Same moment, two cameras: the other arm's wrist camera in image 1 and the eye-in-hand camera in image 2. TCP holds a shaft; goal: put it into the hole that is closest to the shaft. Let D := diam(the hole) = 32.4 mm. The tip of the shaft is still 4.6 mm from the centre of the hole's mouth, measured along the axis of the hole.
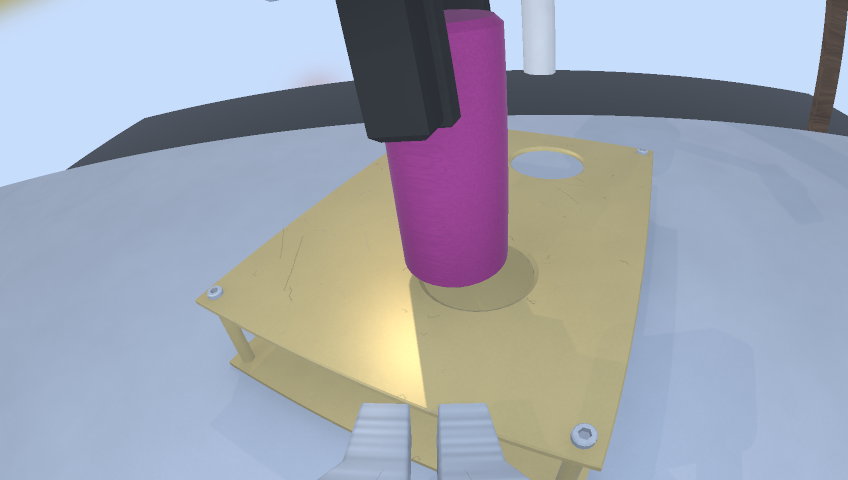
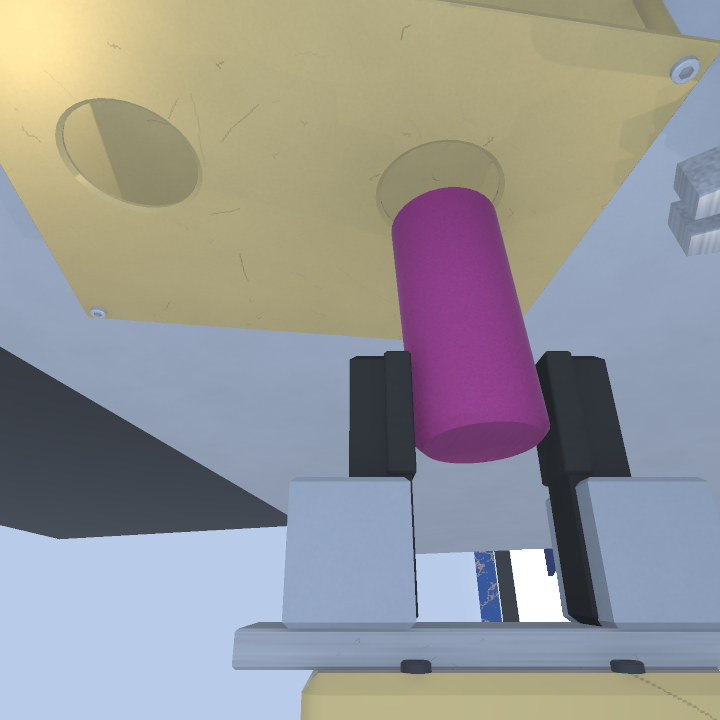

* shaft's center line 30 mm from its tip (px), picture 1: (448, 161)
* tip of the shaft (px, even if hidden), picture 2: (442, 223)
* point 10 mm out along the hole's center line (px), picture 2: (442, 222)
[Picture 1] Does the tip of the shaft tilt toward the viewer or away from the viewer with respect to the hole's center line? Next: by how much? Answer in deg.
away, 3°
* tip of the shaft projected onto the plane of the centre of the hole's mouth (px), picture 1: (457, 269)
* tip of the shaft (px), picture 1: (456, 256)
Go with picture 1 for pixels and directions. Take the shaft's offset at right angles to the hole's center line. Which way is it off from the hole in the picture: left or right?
Left
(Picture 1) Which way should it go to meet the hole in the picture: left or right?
Right
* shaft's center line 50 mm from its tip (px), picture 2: (470, 382)
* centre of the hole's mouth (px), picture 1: (478, 269)
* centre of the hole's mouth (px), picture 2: (439, 195)
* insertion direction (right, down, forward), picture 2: [0.00, -0.87, 0.50]
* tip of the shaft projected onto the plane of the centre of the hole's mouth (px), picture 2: (441, 211)
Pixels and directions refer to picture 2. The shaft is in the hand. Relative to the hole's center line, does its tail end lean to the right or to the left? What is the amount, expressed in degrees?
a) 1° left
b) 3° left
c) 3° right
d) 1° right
c
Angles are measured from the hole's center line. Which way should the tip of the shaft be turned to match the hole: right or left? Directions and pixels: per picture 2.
Right
